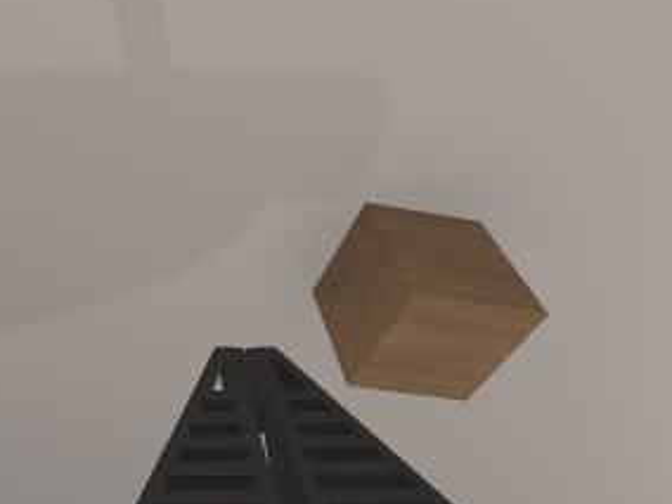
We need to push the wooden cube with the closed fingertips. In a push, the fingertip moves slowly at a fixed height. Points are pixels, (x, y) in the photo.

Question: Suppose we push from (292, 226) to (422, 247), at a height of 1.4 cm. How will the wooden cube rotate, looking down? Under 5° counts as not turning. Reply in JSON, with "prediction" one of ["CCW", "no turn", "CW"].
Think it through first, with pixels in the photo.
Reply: In the photo, it goes mostly right.
The center of mass is at (415, 301). Projected to the push's height, it's at (404, 279).
The push's line passes above the center of mass.
Pushing right, above the center of mass, turns it clockwise.
Answer: {"prediction": "CW"}
